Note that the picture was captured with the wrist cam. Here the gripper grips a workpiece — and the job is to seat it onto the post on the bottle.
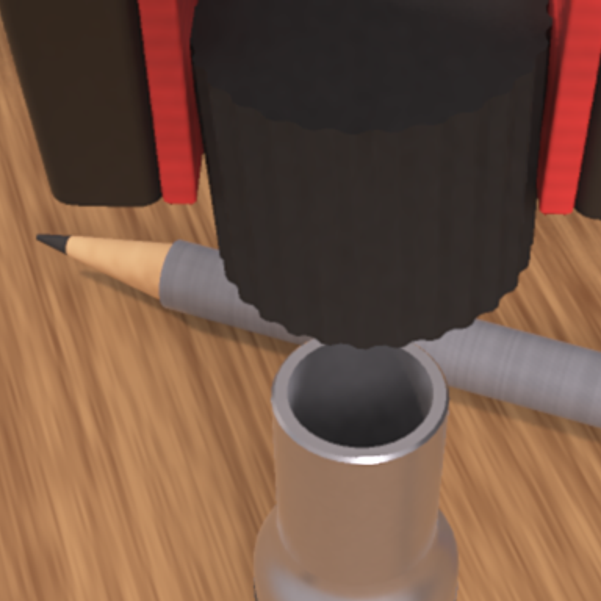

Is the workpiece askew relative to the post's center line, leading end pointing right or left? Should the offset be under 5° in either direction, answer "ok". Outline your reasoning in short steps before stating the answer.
Leading end at (375, 235)
10 mm back along its center line: (371, 107)
If it were straight, that would be at (379, 108)
The difference has a component of 8.5 px left
At about 16.51 px/mm, that's 8.5 / 16.51 = 0.5 mm
Its rear end leans asin(0.5 / 10) = 3° that way, so its leading end points right
Answer: ok

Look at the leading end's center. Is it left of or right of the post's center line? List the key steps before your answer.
Leading end at (375, 235), post at (360, 391)
Gap along the axis ≈ 20.8 mm
Pushed straight on, it lands at (369, 438)
Its miss has a component of 10.0 px right
Scale that way ≈ 12.53 px/mm
Offset = 10.0 / 12.53 = 0.8 mm
Answer: right

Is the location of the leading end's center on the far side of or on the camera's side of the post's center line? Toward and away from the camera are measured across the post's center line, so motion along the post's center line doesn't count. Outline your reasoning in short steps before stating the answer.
Leading end at (375, 235), post at (360, 391)
Gap along the axis ≈ 20.8 mm
Pushed straight on, it lands at (369, 438)
Its miss has a component of 46.7 px towards the camera
Scale that way ≈ 9.52 px/mm
Offset = 46.7 / 9.52 = 4.9 mm
Answer: camera's side

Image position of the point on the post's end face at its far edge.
(362, 326)
